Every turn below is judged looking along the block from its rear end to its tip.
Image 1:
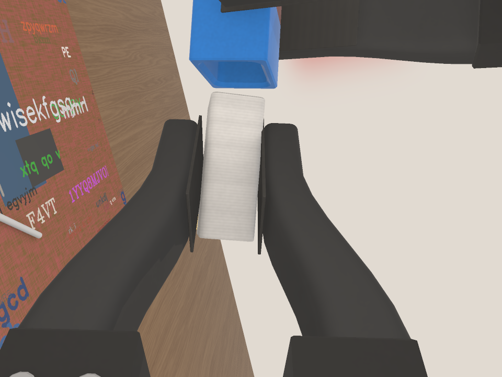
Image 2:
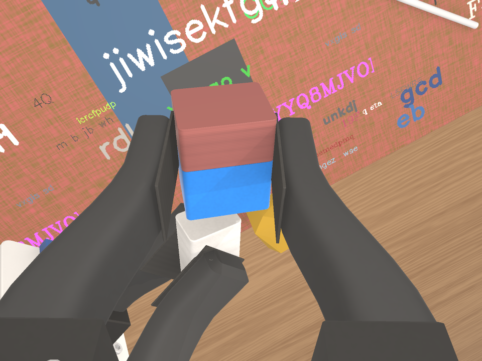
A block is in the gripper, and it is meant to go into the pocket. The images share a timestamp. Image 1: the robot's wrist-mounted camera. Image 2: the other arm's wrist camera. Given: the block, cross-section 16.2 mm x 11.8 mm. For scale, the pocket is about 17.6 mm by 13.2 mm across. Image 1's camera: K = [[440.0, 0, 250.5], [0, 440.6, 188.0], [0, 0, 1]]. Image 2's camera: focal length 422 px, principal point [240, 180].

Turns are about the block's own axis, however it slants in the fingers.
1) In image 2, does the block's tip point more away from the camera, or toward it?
toward
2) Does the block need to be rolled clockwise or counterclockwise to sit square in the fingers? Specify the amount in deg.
7° counterclockwise
